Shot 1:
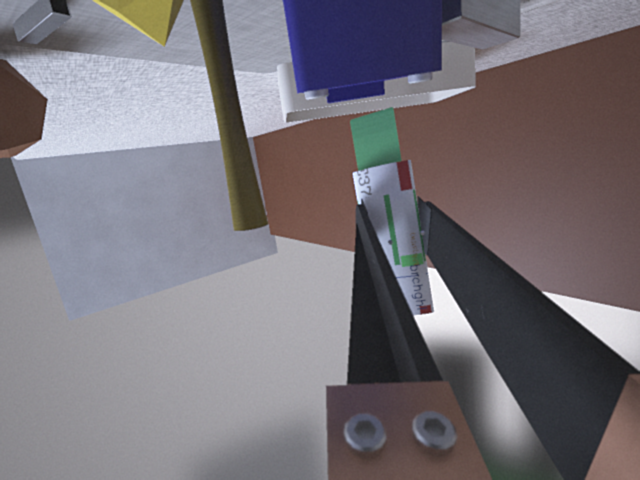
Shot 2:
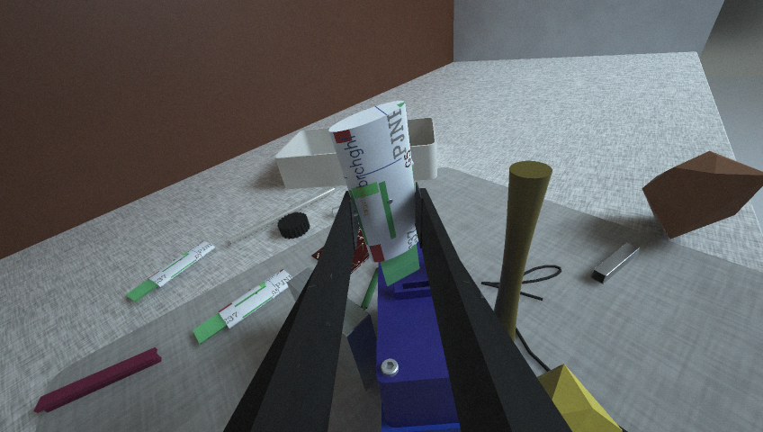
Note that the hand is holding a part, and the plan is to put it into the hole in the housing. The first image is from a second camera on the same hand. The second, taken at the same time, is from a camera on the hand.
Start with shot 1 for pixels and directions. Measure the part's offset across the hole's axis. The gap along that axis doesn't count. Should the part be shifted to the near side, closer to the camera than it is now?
Yes
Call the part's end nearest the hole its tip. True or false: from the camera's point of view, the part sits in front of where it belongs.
False
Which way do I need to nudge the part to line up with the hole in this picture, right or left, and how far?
Left, 6 mm
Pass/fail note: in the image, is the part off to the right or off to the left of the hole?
Off to the right
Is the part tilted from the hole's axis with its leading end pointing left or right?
Left
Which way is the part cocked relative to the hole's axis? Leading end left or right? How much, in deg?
Left, 5°
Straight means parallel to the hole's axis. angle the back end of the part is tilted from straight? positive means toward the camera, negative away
+19°
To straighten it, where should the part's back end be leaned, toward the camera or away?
It should be leaned away from the camera.
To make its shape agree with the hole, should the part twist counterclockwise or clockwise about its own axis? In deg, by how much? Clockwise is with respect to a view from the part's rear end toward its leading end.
Clockwise, 24°
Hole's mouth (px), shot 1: (355, 99)
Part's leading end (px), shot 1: (372, 114)
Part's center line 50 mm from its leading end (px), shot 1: (391, 231)
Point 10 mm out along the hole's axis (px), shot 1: (357, 124)
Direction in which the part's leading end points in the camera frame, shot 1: [-0.18, -0.98, -0.07]
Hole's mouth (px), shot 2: (415, 284)
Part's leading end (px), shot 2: (401, 275)
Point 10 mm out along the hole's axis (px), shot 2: (414, 269)
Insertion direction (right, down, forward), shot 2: [0.13, 0.89, 0.43]
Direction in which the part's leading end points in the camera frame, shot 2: [0.17, 0.70, 0.70]
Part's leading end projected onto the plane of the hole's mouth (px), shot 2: (403, 285)
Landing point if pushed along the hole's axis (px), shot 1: (370, 96)
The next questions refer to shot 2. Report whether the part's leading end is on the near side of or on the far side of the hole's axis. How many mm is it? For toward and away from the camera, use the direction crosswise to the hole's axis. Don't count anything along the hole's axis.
0 mm
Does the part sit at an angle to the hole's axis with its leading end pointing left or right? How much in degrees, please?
Right, 2°
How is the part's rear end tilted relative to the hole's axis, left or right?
Left
